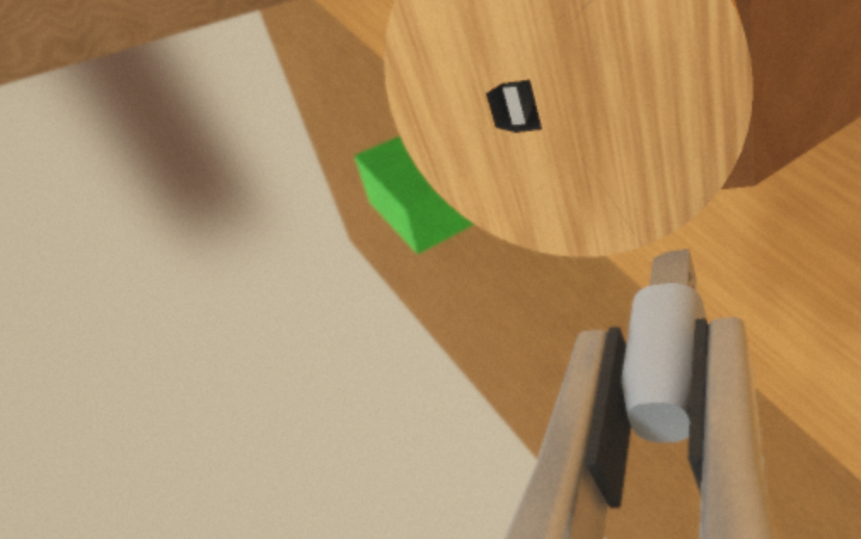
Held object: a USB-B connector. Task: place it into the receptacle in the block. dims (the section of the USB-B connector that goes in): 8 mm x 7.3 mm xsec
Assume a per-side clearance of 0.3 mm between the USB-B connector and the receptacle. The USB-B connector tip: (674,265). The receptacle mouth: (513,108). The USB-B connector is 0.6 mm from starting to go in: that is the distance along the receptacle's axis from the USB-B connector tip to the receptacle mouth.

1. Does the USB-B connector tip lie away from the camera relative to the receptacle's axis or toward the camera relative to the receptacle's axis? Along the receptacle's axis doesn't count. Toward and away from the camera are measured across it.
away

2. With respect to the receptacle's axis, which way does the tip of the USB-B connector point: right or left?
right

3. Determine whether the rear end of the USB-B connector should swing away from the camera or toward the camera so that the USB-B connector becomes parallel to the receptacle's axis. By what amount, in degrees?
toward, 6°

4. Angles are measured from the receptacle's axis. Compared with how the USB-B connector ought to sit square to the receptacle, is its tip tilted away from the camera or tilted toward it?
Toward it

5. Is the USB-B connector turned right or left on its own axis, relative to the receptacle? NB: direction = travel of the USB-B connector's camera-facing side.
left
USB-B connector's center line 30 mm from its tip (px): (662,389)
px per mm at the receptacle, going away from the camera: 5.7
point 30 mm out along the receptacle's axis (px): (467,198)
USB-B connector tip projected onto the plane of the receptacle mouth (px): (674,264)
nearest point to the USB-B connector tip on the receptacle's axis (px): (512,109)
